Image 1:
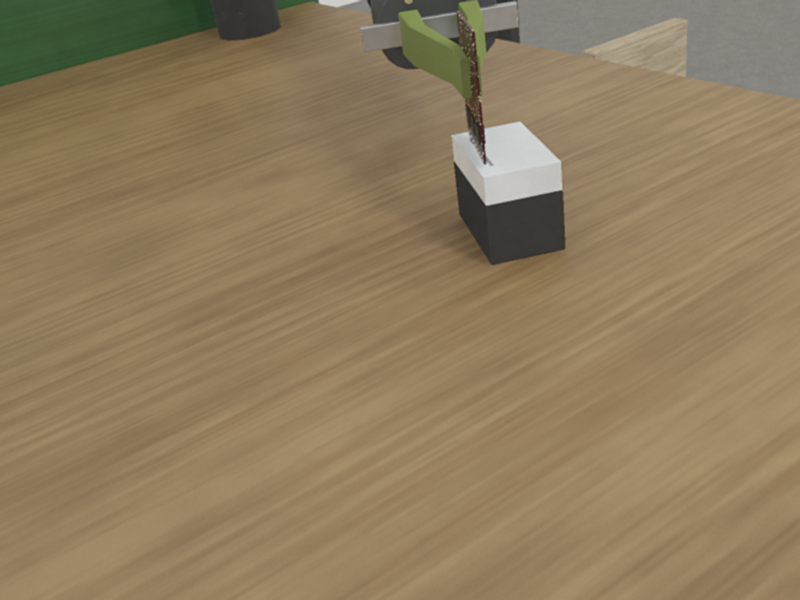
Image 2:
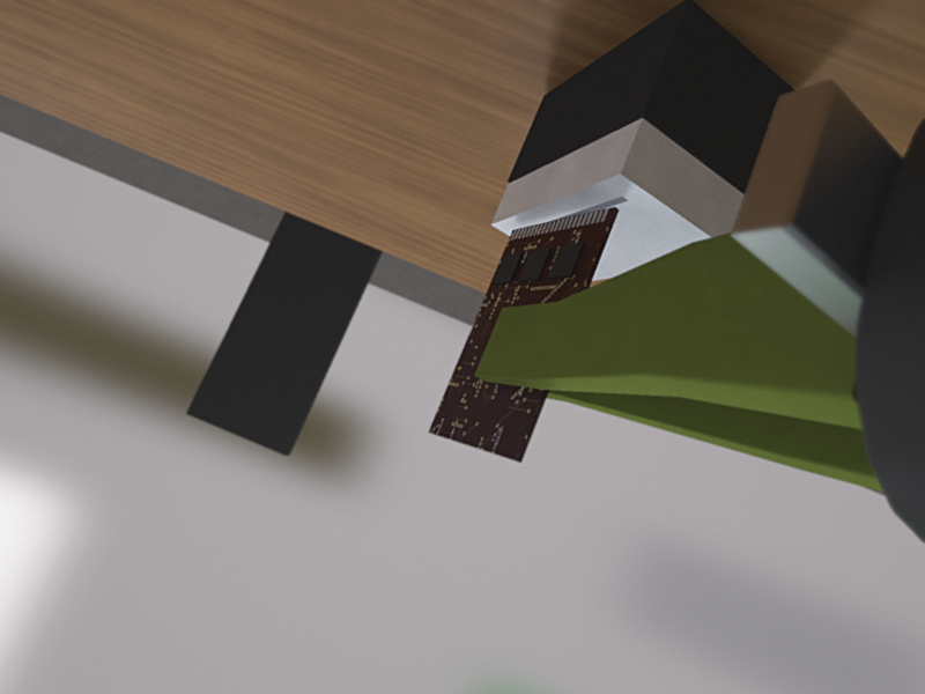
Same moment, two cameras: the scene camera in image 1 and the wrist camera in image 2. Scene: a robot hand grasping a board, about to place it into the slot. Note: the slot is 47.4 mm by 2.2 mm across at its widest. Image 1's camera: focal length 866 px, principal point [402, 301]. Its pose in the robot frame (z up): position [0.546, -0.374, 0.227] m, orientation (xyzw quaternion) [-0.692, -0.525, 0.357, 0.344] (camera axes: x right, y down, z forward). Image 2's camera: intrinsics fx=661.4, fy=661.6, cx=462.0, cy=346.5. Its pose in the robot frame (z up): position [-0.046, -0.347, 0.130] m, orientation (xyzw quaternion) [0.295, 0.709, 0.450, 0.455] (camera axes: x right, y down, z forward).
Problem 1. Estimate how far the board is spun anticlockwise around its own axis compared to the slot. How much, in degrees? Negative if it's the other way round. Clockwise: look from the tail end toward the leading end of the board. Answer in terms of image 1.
-5

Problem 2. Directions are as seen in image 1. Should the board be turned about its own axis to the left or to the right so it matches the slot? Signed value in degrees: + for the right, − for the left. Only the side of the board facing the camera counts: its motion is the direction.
5

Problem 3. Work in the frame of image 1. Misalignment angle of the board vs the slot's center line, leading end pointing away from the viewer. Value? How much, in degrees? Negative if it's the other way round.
0

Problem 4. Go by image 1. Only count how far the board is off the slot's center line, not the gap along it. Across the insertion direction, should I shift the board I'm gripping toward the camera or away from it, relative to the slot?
I should shift it away from the camera.

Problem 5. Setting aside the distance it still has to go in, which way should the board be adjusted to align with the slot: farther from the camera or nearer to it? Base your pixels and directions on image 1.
Farther
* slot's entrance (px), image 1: [480, 150]
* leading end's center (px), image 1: [477, 149]
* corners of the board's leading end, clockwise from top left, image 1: [468, 135], [471, 134], [486, 164], [483, 164]
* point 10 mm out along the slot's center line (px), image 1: [478, 133]
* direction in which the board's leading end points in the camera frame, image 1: [0.13, 0.85, 0.51]
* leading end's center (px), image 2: [560, 220]
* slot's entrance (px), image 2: [572, 216]
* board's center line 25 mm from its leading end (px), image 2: [528, 299]
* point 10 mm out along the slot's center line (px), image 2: [559, 247]
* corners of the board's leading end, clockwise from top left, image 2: [513, 229], [614, 206], [618, 209], [517, 231]
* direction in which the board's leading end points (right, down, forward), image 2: [0.38, -0.91, 0.18]
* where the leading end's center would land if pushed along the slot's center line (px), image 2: [563, 214]
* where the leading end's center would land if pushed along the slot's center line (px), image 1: [477, 152]

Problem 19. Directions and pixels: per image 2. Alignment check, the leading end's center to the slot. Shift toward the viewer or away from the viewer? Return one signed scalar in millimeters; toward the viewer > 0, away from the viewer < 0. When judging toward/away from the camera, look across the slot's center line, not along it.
0.8

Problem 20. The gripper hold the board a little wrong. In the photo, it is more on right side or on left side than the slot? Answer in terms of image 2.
Left side
